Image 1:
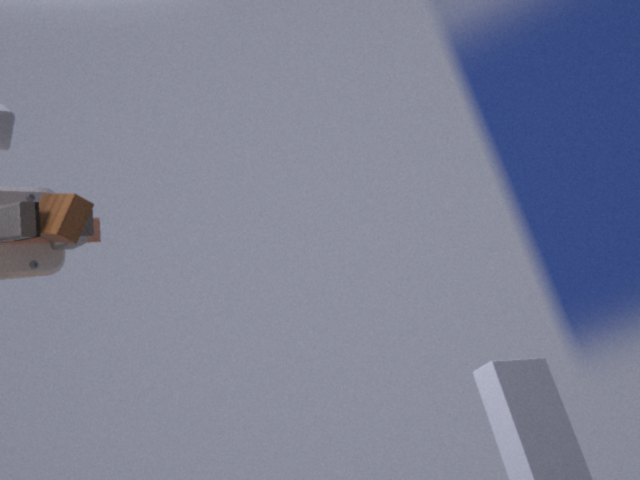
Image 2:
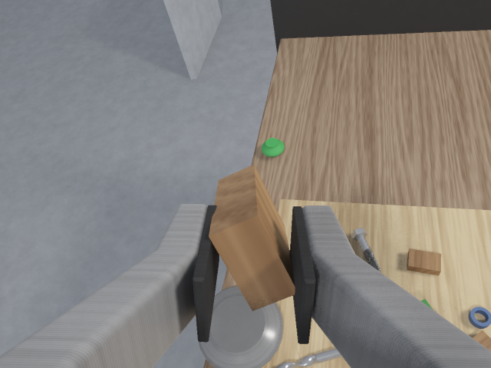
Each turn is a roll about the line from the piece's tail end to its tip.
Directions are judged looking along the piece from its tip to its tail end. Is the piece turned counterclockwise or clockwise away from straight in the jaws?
clockwise
